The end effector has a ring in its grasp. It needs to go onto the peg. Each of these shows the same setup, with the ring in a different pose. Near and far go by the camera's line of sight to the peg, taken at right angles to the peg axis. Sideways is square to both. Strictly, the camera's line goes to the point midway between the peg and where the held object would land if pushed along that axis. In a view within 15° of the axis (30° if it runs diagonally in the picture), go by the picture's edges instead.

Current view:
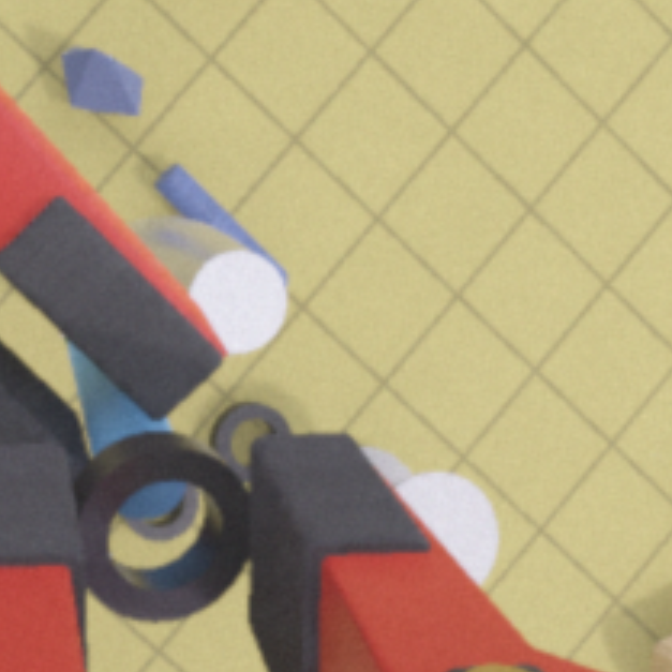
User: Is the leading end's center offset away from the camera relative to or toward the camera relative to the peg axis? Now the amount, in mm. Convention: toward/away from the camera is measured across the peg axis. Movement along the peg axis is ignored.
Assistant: away, 2.7 mm
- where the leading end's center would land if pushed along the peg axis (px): (145, 503)

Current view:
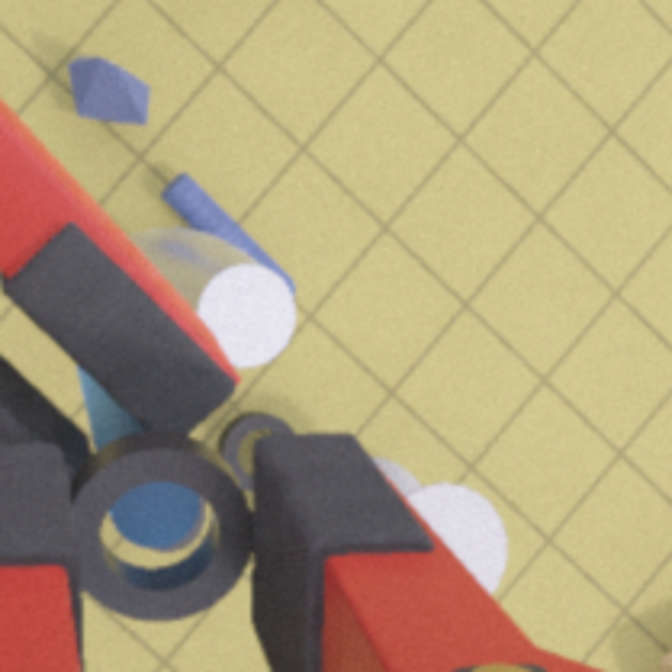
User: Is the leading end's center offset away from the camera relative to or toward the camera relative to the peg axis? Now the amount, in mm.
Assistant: away, 0.3 mm
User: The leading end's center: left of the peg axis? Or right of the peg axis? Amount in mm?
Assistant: left, 0.4 mm
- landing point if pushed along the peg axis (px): (152, 511)

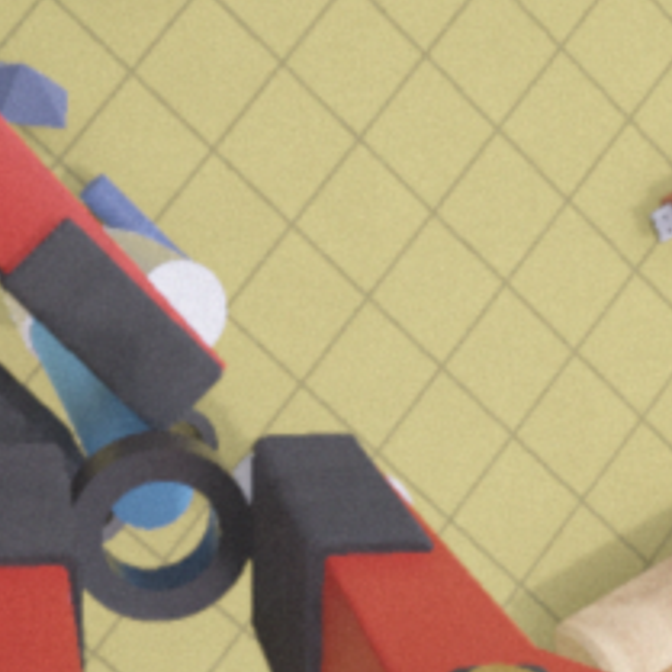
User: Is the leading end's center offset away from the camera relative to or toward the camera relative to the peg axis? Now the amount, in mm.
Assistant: toward, 0.9 mm
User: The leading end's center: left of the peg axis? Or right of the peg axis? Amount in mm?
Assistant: left, 1.2 mm
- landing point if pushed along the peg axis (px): (137, 488)

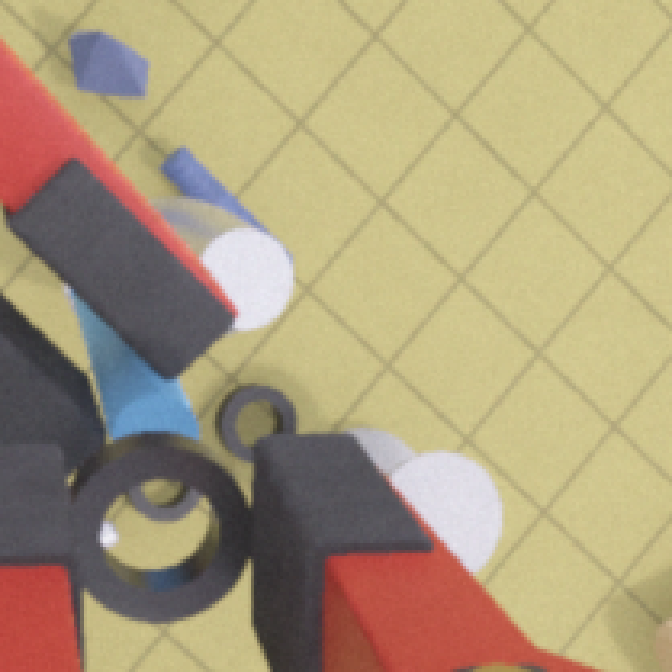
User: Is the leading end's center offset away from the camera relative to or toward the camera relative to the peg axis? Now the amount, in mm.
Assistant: away, 5.6 mm
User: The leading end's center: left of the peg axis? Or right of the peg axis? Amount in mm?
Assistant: left, 2.8 mm
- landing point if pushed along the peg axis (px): (145, 493)

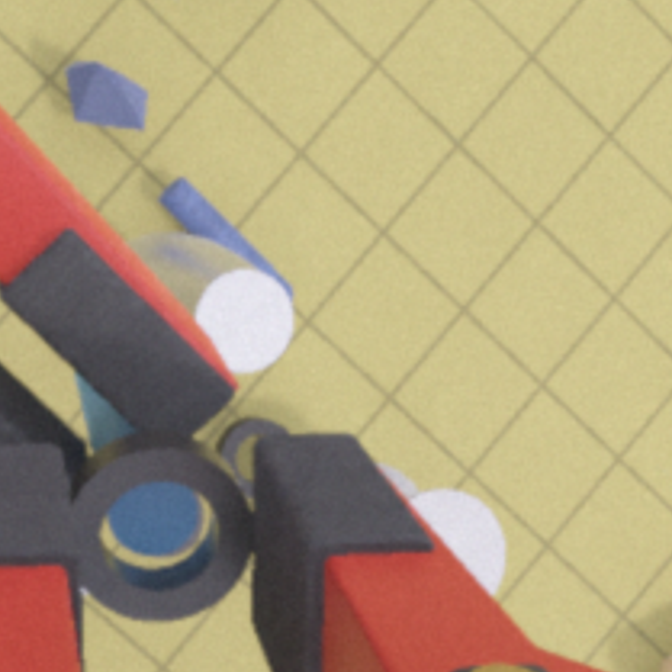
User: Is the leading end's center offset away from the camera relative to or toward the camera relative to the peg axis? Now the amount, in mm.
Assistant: 0.0 mm
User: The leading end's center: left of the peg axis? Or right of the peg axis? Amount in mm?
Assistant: 0.0 mm
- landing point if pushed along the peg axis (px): (153, 514)

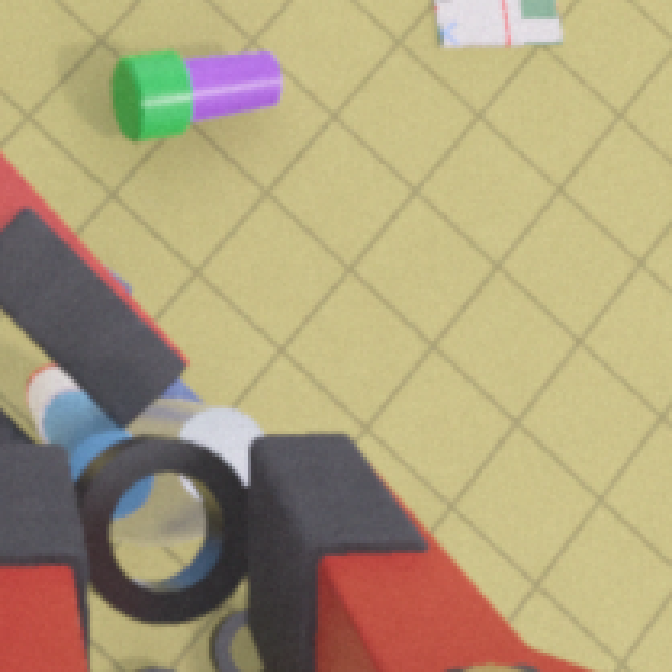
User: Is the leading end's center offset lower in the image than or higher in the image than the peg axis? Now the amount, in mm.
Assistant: lower, 4.0 mm
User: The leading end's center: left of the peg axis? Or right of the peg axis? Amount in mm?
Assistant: right, 3.5 mm
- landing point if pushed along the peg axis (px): (144, 514)

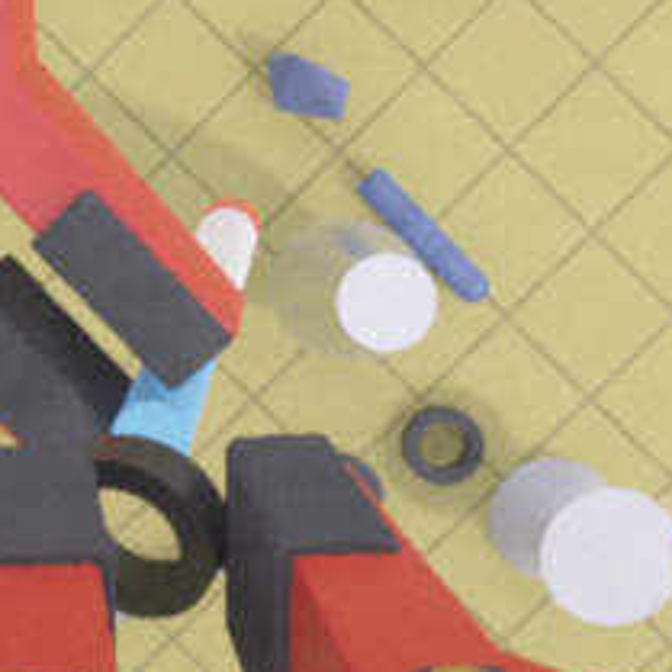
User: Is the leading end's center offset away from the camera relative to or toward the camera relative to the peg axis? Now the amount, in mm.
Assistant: toward, 2.7 mm
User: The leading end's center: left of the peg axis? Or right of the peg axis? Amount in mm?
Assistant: right, 2.2 mm
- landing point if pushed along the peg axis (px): (176, 424)

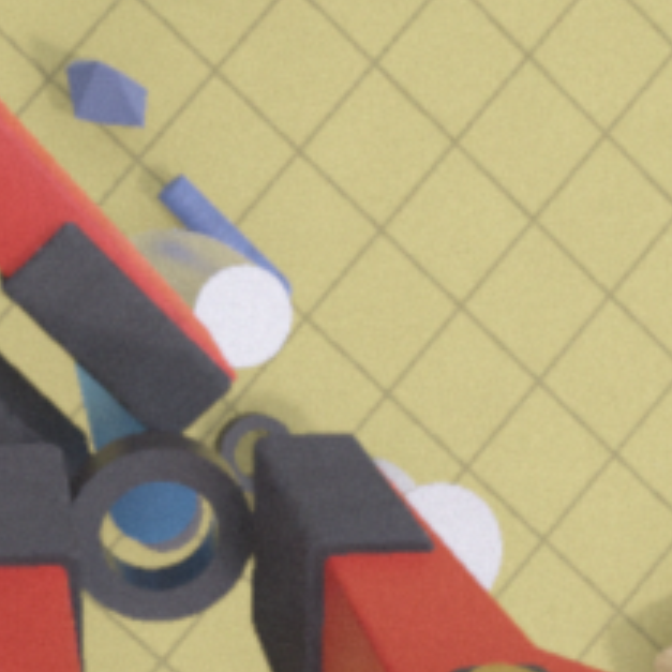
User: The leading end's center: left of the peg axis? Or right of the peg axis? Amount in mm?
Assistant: left, 0.3 mm
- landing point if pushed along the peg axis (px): (149, 502)
